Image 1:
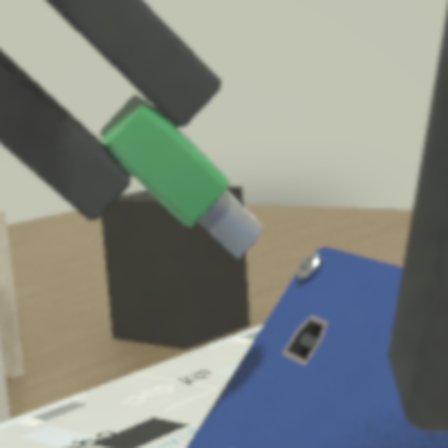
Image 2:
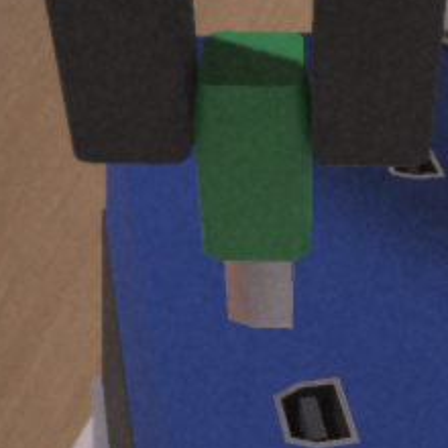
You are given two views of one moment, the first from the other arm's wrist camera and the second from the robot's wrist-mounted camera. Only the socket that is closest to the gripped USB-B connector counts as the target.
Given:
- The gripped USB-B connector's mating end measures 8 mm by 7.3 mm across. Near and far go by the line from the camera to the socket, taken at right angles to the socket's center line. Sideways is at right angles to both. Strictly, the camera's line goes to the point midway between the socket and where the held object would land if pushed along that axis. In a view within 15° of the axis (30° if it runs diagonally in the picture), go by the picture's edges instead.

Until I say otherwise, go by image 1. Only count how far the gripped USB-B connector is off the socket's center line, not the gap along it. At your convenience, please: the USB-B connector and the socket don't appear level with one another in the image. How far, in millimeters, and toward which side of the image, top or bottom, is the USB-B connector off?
Toward the top, 9.5 mm

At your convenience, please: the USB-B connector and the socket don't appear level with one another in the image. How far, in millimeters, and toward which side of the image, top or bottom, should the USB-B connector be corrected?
Toward the bottom, 9.5 mm

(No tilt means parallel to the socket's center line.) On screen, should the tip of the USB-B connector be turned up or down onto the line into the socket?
up

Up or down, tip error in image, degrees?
Down 7.2°

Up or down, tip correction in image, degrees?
Up 7.2°

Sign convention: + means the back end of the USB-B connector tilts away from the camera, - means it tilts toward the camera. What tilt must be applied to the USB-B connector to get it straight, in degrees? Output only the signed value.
+1.6

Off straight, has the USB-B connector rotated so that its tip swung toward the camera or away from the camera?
Away from the camera

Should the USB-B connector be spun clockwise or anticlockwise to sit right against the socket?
anticlockwise

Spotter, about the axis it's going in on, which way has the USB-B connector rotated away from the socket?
Clockwise
